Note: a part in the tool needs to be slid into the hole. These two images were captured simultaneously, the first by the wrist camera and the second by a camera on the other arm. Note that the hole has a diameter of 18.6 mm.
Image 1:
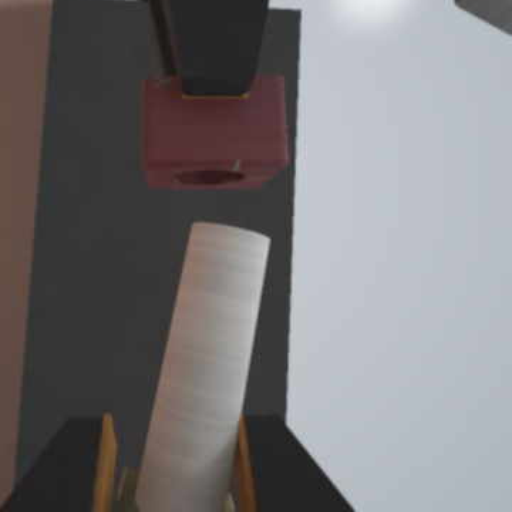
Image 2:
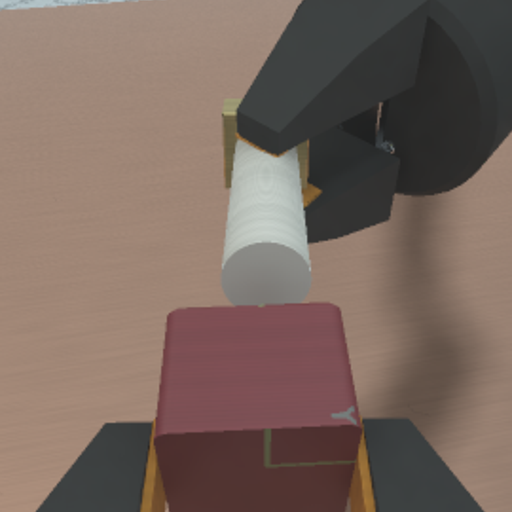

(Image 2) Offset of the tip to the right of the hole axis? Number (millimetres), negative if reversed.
1.3
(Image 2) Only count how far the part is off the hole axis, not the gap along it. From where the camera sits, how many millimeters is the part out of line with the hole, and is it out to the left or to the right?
1.3 mm, to the right
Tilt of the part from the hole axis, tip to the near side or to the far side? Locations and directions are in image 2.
Near side
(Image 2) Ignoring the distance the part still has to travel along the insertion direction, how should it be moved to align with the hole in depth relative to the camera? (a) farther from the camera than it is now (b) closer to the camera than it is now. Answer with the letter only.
a
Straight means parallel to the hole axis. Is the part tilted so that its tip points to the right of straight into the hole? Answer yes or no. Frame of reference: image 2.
no
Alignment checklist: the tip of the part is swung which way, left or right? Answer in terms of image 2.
left
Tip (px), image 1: (230, 232)
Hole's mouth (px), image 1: (207, 178)
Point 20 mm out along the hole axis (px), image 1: (209, 261)
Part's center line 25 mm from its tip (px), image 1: (209, 342)
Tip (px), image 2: (266, 280)
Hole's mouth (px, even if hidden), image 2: (263, 356)
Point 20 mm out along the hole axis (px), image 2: (259, 269)
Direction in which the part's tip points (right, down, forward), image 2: [0.00, 0.37, -0.93]
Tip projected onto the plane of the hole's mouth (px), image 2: (269, 341)
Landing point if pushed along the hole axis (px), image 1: (228, 177)
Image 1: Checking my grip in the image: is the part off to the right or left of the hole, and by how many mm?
Right, 5.0 mm
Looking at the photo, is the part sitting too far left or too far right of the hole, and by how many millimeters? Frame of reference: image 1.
Too far right, 5.0 mm
